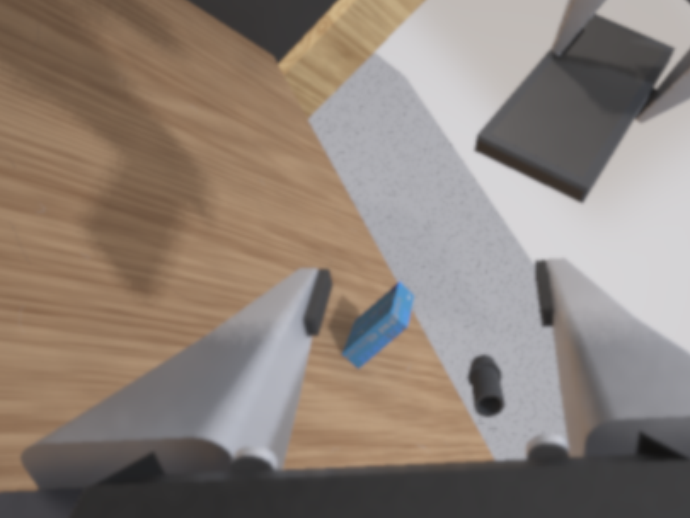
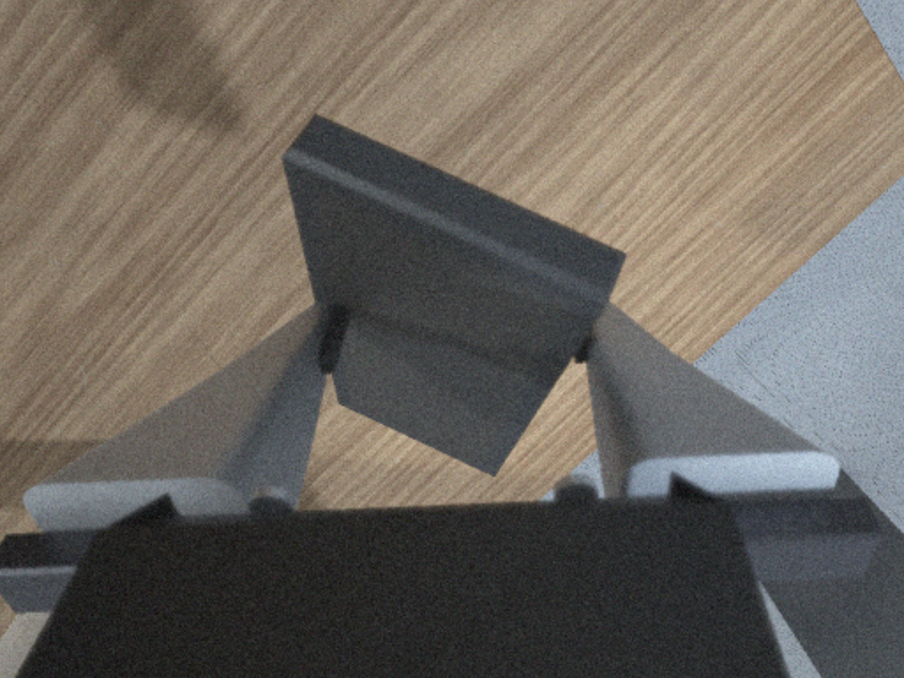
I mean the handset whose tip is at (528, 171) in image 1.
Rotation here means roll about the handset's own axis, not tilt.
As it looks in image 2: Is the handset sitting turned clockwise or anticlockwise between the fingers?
clockwise
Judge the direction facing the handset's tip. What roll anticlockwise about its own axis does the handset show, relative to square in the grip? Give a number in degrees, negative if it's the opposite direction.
25
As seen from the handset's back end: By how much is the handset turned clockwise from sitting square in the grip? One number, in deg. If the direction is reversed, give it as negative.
25
